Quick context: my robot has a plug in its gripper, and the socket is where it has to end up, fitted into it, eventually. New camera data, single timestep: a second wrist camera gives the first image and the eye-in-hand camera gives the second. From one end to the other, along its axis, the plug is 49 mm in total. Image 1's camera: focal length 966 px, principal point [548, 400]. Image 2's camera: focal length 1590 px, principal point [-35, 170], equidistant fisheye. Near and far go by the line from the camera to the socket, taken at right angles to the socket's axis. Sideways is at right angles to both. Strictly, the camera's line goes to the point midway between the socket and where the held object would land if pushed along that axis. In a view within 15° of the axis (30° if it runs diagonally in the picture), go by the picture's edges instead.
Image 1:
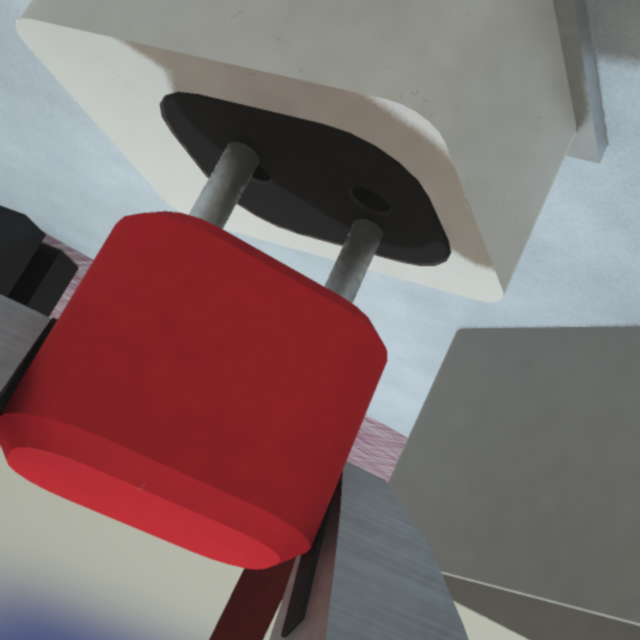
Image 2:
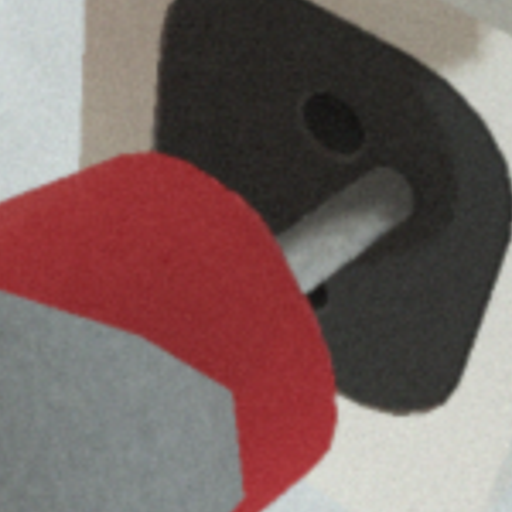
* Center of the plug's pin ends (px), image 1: [308, 189]
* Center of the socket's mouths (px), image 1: [309, 186]
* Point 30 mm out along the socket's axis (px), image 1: [206, 377]
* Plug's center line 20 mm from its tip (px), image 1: [249, 308]
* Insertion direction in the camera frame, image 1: [0.36, -0.88, 0.31]
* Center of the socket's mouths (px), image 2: [313, 211]
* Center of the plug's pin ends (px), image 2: [311, 214]
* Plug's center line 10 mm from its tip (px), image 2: [228, 272]
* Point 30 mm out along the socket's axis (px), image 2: [69, 458]
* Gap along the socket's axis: 0.5 mm
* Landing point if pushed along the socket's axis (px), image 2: [315, 210]
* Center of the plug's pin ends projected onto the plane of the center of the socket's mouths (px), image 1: [310, 186]
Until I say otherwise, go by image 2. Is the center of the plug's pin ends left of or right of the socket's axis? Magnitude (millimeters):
0.0 mm
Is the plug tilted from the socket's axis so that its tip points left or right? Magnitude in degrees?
8° right
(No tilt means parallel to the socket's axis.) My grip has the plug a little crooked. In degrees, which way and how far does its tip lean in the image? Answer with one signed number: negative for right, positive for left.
-8°
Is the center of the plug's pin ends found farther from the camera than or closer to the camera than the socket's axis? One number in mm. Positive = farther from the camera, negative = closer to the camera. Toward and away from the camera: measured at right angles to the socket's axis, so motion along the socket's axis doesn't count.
-0.2
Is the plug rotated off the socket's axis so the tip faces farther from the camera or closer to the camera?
Farther
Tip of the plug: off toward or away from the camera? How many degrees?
Away, 4°
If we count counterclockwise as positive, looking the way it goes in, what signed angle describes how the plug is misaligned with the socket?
-41°
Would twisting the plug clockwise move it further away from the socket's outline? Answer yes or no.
Yes
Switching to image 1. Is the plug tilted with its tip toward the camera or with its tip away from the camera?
It's tilted 9° with its tip away from the camera.
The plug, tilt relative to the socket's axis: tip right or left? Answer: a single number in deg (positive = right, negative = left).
-1
